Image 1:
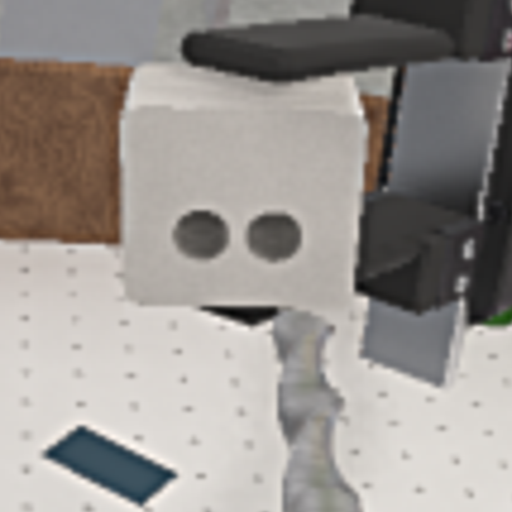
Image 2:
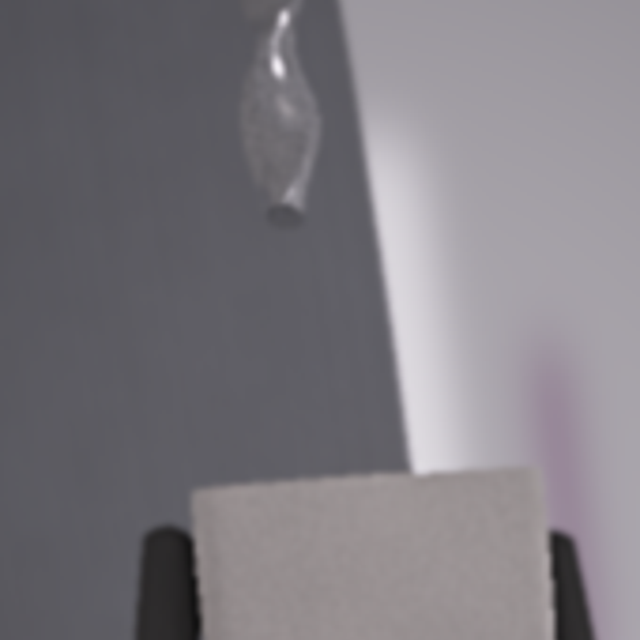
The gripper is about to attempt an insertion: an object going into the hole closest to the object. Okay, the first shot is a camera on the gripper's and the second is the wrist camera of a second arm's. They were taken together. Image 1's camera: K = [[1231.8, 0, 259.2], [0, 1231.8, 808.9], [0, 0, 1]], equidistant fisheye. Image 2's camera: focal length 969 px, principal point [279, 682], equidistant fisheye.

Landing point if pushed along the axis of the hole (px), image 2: [310, 486]
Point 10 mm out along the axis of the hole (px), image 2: [303, 394]
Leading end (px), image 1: [303, 324]
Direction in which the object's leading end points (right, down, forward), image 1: [-0.01, -0.74, 0.67]
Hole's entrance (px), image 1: [273, 237]
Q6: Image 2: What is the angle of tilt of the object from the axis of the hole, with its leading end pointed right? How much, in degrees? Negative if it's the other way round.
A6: -3
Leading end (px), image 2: [285, 217]
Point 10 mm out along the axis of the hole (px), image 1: [276, 263]
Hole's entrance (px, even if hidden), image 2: [311, 488]
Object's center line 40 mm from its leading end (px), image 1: [319, 477]
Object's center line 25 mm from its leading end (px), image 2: [275, 20]
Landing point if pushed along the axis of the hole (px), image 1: [294, 240]
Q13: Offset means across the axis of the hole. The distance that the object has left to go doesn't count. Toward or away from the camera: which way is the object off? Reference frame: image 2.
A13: Toward the camera
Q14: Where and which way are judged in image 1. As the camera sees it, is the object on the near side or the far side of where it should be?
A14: the far side
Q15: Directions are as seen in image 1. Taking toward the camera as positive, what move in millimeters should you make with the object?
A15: 1 mm
